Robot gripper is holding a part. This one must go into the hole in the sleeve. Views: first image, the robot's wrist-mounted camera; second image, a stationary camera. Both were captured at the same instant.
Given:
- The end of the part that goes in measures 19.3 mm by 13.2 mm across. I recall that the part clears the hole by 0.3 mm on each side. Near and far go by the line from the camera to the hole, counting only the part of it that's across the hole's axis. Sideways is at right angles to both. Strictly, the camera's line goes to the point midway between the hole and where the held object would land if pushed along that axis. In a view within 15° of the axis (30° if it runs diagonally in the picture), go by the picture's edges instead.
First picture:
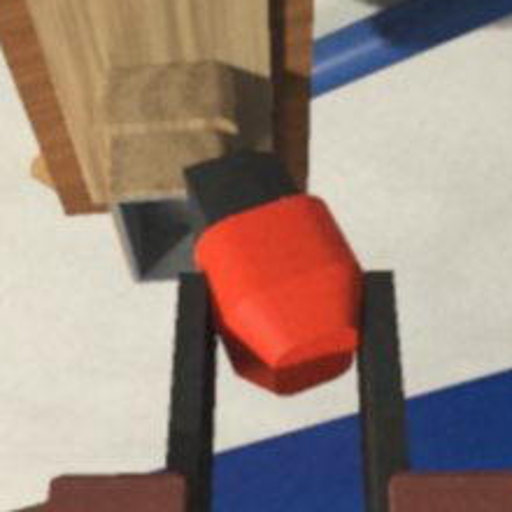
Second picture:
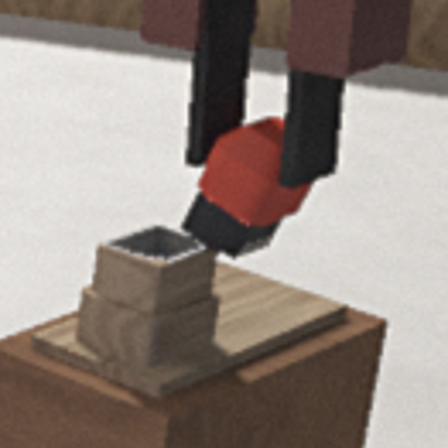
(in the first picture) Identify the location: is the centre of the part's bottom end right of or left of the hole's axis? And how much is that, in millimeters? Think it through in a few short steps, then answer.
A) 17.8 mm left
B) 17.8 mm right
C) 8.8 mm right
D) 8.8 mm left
Leading end at [234, 199], hole at [175, 240]
Gap along the axis ≈ 2.1 mm
Pushed straight in, it lands at [234, 187]
Its miss has a component of 60.5 px right
Scale that way ≈ 6.91 px/mm
Offset = 60.5 / 6.91 = 8.8 mm
Final answer: C

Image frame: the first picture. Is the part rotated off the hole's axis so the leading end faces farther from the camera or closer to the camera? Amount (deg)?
Farther, 2 deg

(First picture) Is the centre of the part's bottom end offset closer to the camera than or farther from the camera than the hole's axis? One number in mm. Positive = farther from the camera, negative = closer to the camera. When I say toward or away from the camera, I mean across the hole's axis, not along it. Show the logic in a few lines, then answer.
The first picture: leading end at [234, 199], hole at [175, 240]
The second picture: leading end at [227, 236], hole at [158, 243]
Let g be the gap along the axis, d the offset away from the first picture's camera, and s the offset to the right in the first picture
s ≈ 8.8 mm
In the first picture it looks -5.6 mm out along the axis: 0.81 g + 0.59 d - 0.03 s = -5.6
In the second picture it looks 3.7 mm out along the axis: 0.94 g - 0.28 d - 0.19 s = 3.7
Solving: g = 2.1 mm, d = -12.0 mm
Final answer: -12.0

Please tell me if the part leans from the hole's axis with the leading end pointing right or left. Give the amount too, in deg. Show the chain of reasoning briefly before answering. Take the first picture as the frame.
Leading end at [234, 199]
20 mm back along its center line: [290, 313]
If it were straight, that would be at [243, 324]
The difference has a component of 47.4 px right
At about 7.89 px/mm, that's 47.4 / 7.89 = 6.0 mm
Its back end leans asin(6.0 / 20) = 17° that way, so its leading end points left
Final answer: Left, 17 deg
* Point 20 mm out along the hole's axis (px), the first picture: [179, 357]
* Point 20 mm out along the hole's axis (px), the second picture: [171, 157]
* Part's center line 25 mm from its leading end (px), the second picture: [275, 143]
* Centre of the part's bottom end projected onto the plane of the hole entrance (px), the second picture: [225, 245]
